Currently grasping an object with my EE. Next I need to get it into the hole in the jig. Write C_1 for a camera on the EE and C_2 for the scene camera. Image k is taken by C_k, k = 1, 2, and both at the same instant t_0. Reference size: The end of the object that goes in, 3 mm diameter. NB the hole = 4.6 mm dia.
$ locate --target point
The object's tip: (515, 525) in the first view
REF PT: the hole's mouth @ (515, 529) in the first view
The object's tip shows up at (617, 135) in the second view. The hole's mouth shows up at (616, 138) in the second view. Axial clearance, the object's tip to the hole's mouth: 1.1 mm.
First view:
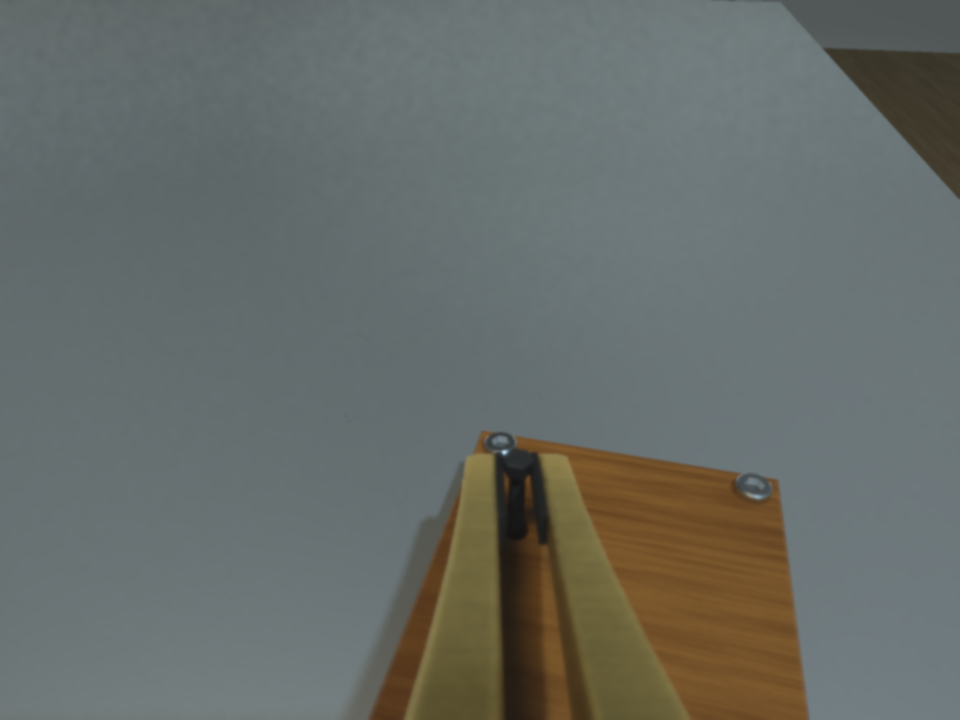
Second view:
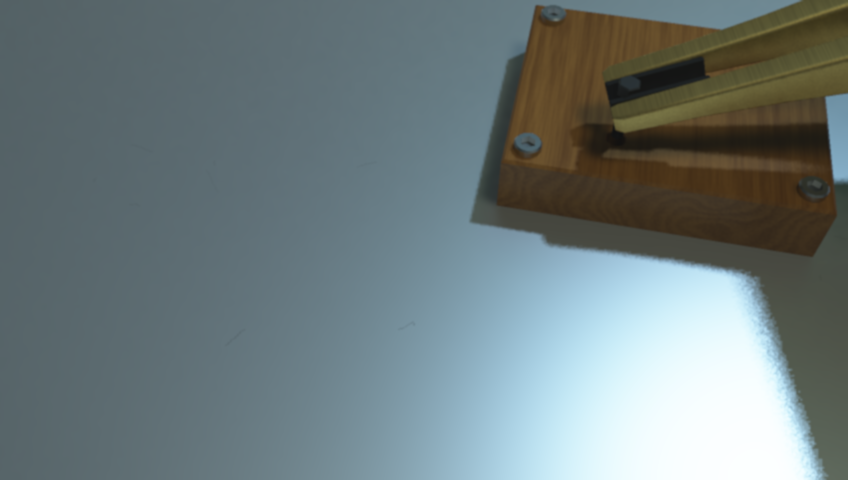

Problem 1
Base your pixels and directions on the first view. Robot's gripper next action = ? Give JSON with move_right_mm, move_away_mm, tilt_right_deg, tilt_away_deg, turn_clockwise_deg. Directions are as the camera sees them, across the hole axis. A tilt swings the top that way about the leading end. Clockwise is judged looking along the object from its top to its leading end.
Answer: {"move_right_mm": 0.0, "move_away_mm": 0.0, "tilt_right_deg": 0, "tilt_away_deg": 0, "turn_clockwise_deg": 0}
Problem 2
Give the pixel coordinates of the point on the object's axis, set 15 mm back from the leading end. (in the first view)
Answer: (517, 464)
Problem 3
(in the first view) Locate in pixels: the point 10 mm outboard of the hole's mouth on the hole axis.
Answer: (517, 490)
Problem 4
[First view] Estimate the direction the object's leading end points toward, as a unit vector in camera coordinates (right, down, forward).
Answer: [0.00, 0.83, 0.56]
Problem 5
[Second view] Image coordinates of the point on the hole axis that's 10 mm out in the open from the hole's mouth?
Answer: (623, 108)
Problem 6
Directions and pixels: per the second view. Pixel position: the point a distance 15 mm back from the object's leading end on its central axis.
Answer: (628, 88)
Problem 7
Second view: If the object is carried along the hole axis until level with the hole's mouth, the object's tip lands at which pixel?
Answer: (616, 138)
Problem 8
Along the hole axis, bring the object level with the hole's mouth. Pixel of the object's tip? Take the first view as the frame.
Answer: (515, 529)
